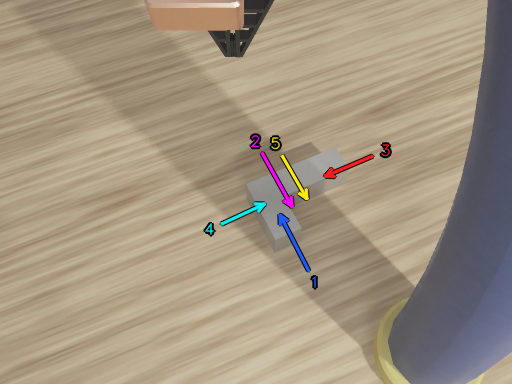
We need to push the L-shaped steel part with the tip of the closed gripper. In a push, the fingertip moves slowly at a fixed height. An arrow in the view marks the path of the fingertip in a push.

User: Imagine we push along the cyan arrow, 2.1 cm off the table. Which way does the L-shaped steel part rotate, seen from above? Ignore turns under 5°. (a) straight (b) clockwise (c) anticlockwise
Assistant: a
